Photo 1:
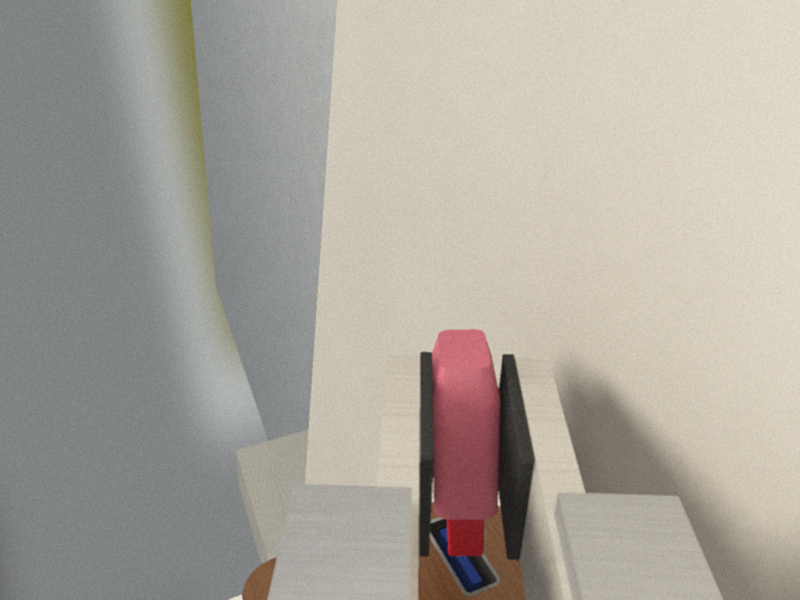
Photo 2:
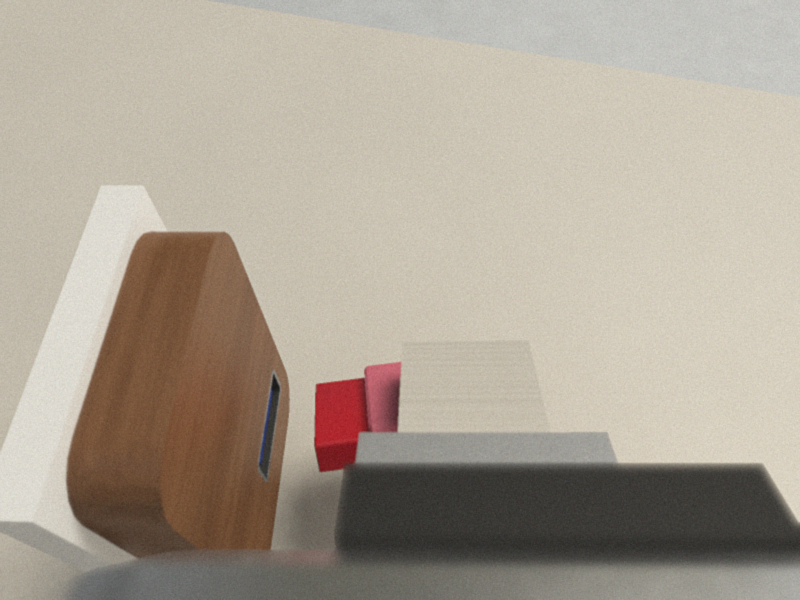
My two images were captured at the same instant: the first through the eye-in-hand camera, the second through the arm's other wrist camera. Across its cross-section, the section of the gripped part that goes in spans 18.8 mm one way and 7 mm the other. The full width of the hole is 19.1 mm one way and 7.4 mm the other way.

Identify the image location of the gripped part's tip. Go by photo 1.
(463, 523)
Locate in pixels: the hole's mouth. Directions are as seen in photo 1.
(460, 552)
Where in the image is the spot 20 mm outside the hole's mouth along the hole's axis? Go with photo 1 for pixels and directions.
(467, 487)
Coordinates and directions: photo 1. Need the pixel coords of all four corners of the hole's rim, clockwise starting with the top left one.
(425, 525), (454, 514), (498, 581), (467, 594)
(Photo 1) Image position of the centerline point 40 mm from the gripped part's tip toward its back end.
(463, 355)
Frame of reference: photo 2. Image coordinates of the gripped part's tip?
(317, 426)
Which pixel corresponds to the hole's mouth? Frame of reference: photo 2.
(270, 424)
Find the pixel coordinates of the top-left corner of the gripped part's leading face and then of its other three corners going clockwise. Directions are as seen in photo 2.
(315, 382), (320, 409), (319, 474), (313, 445)
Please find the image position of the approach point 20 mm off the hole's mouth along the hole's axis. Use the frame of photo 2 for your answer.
(372, 426)
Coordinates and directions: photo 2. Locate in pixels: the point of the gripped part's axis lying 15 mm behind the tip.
(394, 416)
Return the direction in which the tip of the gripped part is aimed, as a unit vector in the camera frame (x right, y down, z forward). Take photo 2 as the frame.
[-0.99, 0.12, -0.04]
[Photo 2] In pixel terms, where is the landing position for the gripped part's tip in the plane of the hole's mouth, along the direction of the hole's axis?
(270, 425)
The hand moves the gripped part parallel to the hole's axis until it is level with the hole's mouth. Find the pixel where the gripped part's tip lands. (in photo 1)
(460, 552)
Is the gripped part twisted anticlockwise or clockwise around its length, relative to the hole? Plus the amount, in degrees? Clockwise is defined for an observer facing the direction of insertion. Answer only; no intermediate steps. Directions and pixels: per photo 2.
Clockwise, 27°
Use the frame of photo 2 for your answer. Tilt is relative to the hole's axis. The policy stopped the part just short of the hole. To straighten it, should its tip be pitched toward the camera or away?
Its tip should be pitched away from the camera.
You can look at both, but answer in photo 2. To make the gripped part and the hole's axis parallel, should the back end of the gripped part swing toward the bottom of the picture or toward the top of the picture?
Down
